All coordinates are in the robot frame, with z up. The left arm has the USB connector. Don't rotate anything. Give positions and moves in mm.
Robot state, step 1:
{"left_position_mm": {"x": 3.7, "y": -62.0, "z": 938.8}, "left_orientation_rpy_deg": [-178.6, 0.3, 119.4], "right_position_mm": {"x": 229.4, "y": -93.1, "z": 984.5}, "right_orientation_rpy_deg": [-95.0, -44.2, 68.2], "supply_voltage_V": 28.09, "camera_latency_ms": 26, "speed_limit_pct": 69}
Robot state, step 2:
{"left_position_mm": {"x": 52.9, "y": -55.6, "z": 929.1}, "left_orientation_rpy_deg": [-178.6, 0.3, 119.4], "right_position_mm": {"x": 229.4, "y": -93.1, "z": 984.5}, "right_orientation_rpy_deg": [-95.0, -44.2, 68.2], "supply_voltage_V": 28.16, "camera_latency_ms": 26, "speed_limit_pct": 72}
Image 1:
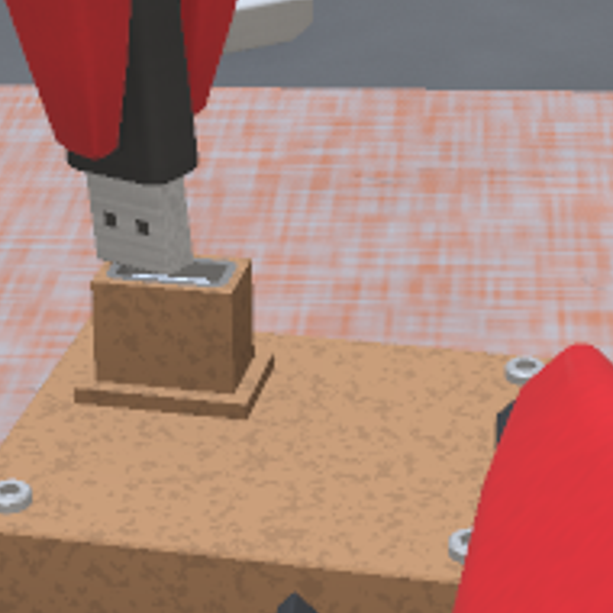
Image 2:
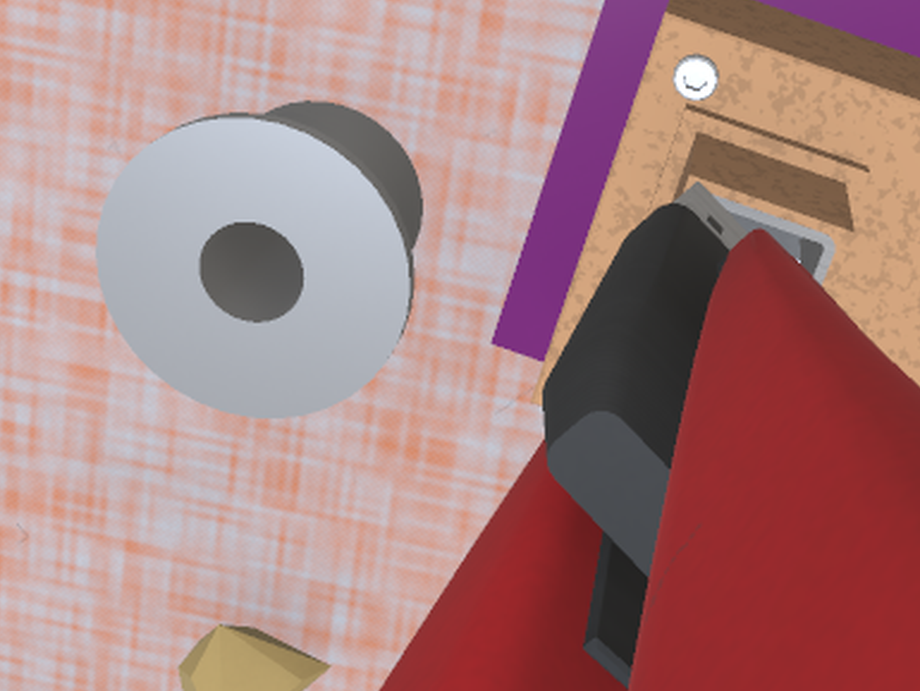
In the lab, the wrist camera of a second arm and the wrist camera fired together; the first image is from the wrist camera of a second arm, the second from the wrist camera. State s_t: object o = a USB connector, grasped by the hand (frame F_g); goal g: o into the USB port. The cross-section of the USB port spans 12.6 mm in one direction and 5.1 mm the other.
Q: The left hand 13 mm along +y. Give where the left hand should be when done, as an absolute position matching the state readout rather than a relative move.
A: {"x": 52.9, "y": -42.6, "z": 929.1}
